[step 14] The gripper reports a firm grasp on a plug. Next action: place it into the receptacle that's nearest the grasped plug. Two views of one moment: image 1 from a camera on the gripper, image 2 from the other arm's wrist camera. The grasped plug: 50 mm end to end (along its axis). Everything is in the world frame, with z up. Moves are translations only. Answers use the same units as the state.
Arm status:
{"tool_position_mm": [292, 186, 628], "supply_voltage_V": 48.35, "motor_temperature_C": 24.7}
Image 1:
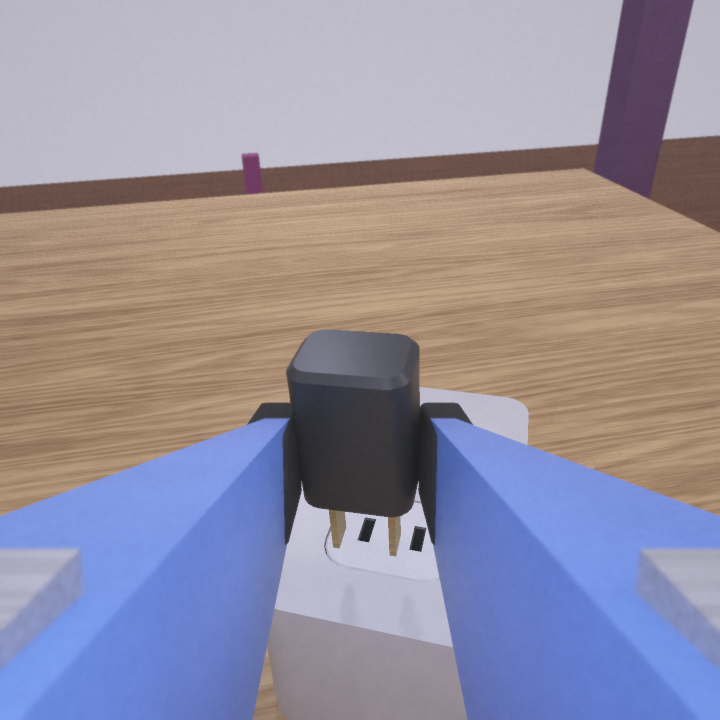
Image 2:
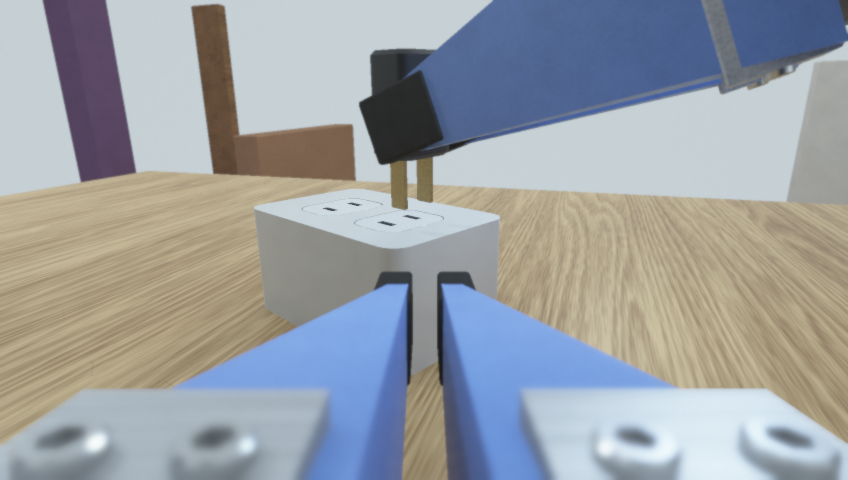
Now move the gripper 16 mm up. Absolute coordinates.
[292, 186, 644]
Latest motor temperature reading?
24.7 C
